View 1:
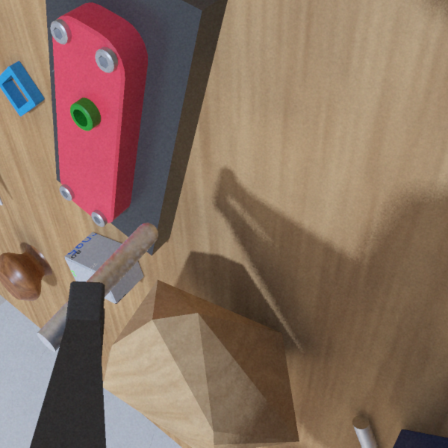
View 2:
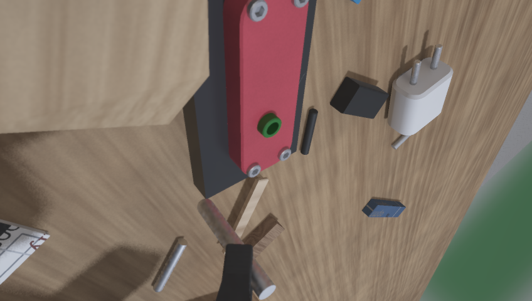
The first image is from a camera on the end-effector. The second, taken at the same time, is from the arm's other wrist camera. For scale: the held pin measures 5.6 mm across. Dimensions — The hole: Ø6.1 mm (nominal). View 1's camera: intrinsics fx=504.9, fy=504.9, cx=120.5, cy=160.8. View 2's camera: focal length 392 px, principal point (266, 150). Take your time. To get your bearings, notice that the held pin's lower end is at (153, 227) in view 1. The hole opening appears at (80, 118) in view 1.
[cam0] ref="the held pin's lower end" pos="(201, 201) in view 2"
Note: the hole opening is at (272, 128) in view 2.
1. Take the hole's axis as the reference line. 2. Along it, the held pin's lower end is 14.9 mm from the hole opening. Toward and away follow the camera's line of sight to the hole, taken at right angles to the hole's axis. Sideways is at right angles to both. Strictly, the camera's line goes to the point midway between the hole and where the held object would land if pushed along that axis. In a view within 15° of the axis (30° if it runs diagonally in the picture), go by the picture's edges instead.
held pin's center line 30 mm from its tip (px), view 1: (72, 313)
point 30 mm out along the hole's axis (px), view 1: (2, 172)
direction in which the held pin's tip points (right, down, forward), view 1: [0.64, -0.59, 0.50]
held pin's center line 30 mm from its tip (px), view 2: (250, 269)
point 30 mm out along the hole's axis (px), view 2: (323, 175)
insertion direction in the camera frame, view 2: [-0.60, -0.59, 0.54]
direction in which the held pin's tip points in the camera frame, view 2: [-0.57, -0.57, 0.59]
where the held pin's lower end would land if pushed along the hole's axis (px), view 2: (180, 173)
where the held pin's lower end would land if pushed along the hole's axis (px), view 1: (188, 193)

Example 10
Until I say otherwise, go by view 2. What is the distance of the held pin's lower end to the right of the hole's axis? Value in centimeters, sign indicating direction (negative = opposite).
-3.70

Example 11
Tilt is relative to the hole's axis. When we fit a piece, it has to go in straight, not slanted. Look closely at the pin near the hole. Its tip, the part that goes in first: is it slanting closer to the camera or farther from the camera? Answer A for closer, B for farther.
B

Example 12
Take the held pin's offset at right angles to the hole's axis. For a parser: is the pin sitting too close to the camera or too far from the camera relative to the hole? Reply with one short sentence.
It is too close to the camera.
